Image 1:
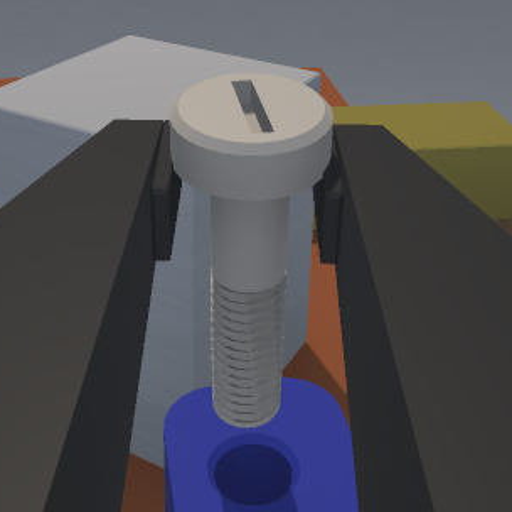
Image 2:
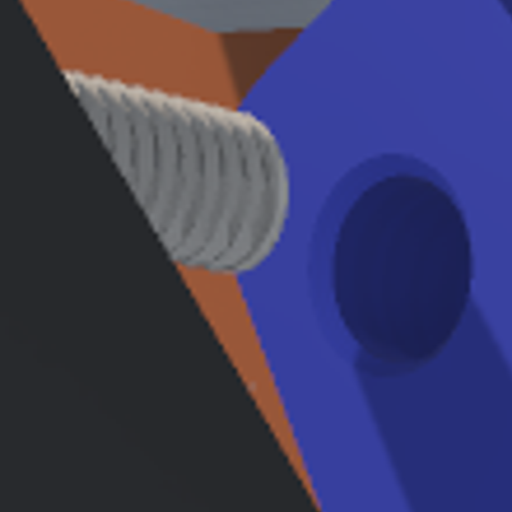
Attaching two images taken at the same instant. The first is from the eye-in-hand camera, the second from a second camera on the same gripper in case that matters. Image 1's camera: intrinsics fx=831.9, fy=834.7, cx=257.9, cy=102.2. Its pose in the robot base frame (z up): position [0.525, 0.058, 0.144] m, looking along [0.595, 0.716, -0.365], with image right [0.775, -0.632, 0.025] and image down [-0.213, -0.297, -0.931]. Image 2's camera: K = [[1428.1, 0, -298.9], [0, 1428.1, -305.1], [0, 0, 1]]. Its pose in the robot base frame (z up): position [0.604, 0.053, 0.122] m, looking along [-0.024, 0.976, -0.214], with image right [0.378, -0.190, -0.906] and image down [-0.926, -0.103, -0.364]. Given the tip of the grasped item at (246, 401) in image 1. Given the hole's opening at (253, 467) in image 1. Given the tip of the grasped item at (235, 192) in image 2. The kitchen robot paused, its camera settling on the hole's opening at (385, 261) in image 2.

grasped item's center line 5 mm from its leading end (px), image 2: (170, 178)
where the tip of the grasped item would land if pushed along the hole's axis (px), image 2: (362, 237)
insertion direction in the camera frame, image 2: [0.91, 0.36, 0.21]
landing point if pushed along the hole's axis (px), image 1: (245, 456)

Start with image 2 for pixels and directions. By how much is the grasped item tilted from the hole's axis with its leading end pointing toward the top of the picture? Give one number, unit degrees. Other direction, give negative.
+5
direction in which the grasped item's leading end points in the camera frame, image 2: [0.91, 0.28, 0.29]
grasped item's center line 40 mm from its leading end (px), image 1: (250, 161)
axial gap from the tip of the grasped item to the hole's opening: 9.9 mm

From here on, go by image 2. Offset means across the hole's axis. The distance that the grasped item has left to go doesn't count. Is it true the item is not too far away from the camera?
No
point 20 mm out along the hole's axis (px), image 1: (256, 353)
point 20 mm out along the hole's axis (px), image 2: (116, 168)

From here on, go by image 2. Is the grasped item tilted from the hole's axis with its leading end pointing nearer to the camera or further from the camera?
further
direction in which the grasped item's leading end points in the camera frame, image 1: [-0.02, 0.88, 0.47]
